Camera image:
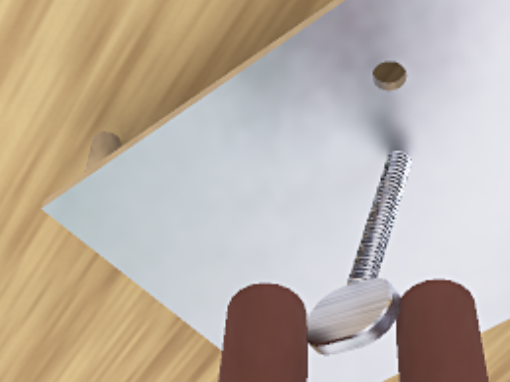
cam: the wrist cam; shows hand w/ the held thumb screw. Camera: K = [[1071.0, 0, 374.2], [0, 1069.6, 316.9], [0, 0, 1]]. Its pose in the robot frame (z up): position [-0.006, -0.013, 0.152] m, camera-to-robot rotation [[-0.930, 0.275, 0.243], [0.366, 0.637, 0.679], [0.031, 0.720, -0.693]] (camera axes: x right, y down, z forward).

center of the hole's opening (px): (389, 76)
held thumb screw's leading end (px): (399, 159)
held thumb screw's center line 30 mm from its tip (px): (354, 307)
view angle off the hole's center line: 33°
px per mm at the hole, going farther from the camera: 5.9
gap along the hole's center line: 1.2 mm
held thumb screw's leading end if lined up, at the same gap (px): (389, 81)
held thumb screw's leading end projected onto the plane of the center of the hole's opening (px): (399, 154)
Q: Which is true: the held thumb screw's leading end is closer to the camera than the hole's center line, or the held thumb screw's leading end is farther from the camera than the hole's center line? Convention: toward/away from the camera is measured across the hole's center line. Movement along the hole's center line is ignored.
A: farther
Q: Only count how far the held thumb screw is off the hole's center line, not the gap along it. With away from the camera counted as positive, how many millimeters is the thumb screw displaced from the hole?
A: 14.4 mm
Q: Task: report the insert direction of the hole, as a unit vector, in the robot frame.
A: [0.00, 0.00, -1.00]
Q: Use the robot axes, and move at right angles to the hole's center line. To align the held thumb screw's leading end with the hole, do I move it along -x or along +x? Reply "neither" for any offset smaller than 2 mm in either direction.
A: -x
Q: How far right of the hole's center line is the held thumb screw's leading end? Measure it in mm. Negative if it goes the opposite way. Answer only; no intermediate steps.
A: 0.6
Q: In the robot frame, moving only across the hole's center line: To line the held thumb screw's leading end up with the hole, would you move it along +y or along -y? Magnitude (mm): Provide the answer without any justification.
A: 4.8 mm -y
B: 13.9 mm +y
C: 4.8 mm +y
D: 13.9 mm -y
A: D
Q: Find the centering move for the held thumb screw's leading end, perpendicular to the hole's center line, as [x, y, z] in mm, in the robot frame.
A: [-3.7, -13.9, 0.0]
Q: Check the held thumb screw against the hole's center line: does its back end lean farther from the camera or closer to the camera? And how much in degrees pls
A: farther, 4°
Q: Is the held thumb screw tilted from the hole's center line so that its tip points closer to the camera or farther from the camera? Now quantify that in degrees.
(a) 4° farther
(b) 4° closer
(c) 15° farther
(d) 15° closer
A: b
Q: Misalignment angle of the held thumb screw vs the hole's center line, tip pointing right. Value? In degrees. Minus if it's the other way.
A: 15
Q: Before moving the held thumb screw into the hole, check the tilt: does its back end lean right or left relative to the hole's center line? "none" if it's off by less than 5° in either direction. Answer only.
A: left
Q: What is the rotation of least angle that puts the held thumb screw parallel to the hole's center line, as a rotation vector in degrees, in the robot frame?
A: [0, -16, 0]
